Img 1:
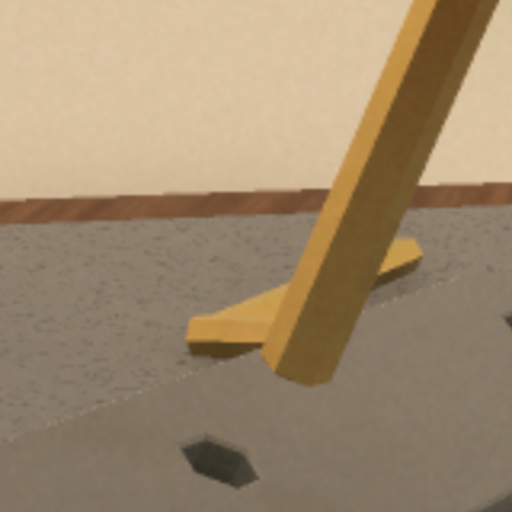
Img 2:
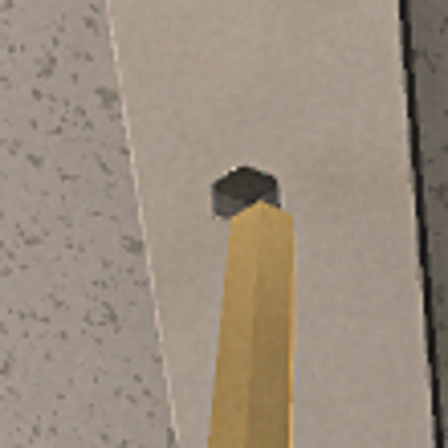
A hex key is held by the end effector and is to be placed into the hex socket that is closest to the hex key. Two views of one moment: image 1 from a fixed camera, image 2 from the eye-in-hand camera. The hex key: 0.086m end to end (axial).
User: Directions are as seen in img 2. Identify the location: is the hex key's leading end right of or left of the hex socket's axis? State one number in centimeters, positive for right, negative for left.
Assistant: 0.16
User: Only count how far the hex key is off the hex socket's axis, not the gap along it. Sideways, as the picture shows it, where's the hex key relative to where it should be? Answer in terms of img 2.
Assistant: Too far right
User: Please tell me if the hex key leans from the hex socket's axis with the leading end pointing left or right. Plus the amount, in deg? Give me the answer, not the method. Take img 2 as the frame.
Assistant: Right, 3°
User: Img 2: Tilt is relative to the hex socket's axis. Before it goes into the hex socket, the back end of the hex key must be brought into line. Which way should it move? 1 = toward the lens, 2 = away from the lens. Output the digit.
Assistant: 2
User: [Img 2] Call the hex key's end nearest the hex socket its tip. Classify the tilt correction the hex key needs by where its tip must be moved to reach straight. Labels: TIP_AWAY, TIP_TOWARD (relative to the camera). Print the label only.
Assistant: TIP_TOWARD
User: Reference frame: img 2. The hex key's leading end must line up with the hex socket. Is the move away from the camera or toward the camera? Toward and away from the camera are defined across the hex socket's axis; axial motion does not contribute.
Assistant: Away
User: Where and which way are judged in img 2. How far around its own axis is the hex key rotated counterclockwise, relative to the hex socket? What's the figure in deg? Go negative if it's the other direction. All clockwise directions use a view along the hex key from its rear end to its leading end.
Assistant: -2
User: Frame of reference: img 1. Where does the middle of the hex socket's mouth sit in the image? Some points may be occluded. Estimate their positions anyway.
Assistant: [221, 460]
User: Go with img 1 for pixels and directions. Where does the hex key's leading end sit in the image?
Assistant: [293, 371]
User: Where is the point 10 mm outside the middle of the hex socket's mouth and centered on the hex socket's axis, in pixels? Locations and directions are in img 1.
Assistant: [258, 377]
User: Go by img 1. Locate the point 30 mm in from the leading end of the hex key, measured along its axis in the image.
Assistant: [412, 100]
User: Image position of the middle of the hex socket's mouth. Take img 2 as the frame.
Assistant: [247, 199]
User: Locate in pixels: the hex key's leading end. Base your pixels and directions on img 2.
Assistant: [263, 230]
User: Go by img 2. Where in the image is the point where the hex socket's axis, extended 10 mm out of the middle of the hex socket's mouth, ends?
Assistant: [249, 250]
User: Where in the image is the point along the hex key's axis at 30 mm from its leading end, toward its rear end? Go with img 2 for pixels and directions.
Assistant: [253, 402]
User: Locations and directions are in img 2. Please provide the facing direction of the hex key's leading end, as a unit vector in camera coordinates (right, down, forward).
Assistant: [0.08, -0.26, 0.96]
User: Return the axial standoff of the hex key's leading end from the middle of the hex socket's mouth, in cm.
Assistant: 1.11 cm
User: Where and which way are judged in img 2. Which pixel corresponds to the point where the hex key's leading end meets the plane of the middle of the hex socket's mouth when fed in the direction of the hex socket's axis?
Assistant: [259, 174]
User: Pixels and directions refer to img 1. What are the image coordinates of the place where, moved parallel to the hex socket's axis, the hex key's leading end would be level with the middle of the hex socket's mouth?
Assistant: [252, 463]
